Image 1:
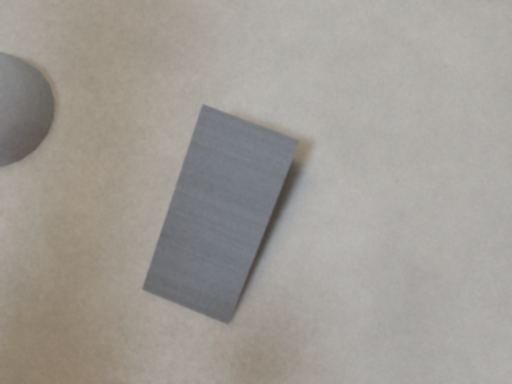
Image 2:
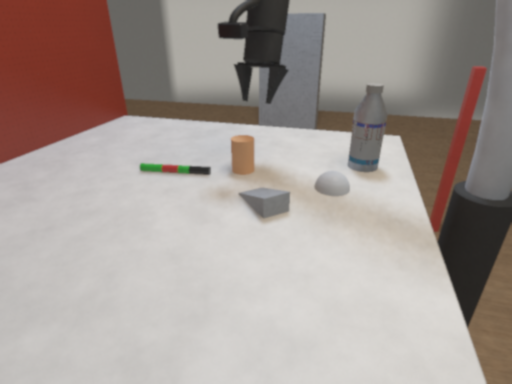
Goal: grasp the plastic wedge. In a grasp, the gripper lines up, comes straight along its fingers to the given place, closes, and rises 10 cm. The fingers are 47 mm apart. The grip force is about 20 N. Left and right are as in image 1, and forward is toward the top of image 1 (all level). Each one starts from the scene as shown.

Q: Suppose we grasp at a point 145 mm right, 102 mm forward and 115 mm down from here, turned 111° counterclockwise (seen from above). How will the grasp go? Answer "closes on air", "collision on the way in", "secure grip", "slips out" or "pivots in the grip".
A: slips out

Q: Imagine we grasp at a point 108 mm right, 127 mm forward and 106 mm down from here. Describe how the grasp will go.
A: It slips out as the fingers close.

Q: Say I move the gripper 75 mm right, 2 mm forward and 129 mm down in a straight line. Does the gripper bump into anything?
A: Yes

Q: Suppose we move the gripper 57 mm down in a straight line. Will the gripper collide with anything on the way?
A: No.
